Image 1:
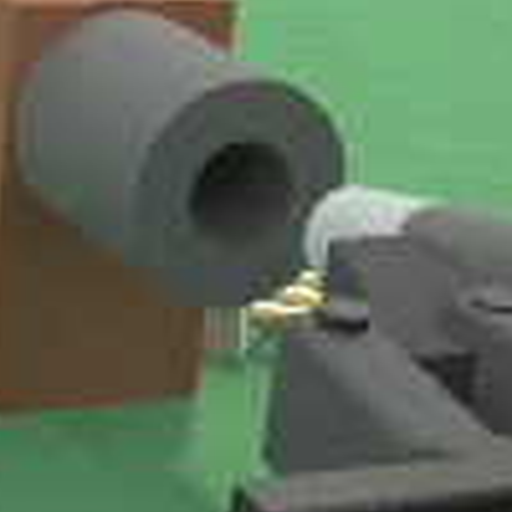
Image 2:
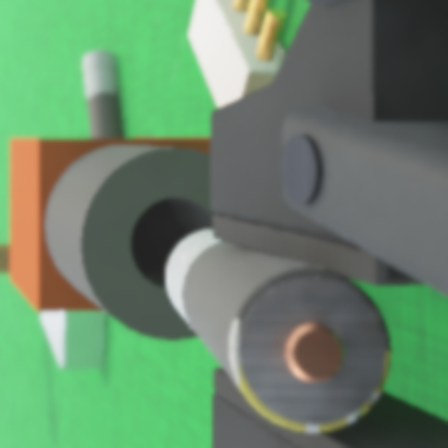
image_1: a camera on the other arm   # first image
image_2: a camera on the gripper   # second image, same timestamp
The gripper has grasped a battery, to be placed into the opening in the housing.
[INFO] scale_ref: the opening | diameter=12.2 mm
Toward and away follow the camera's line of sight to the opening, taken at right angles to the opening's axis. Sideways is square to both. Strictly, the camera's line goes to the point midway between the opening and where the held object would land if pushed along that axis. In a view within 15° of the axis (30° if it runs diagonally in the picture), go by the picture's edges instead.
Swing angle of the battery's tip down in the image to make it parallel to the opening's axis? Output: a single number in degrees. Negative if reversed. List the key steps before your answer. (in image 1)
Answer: Tip at [347, 238]
20 mm back along its center line: [462, 264]
If it were straight, that would be at [453, 302]
The difference has a component of 37.2 px up in the image
At about 10.66 px/mm, that's 37.2 / 10.66 = 3.5 mm
Its back end leans asin(3.5 / 20) = 10° that way, so its tip points down in the image
Answer: -10

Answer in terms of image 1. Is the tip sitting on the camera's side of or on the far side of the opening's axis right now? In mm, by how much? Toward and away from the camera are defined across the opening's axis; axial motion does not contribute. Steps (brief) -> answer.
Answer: Image 1: tip at [347, 238], opening at [241, 194]
Image 2: tip at [214, 278], opening at [175, 243]
Let g be the gap along the axis, d the offset away from image 1's camera, and s the offset downward in image 1
s ≈ -1.7 mm
In image 1 it looks 11.2 mm out along the axis: 0.55 g + 0.84 d = 11.2
In image 2 it looks 2.0 mm across the axis (down is positive): -0.99 d + 0.15 s = 2.0
Solving: g = 23.8 mm, d = -2.3 mm
Answer: Camera's side, 2.3 mm
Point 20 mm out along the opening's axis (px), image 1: [334, 251]
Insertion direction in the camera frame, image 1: [-0.51, -0.26, 0.82]
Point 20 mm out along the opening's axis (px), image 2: [225, 262]
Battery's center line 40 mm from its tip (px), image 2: [297, 339]
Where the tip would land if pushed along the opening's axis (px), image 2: [155, 252]
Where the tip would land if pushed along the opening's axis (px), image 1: [234, 171]

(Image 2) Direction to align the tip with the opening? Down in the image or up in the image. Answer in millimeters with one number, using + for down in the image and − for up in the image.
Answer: -2.0

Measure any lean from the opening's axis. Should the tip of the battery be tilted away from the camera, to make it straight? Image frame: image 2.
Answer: No

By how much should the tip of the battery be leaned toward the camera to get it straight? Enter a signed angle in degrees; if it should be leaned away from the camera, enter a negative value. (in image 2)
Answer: 10°
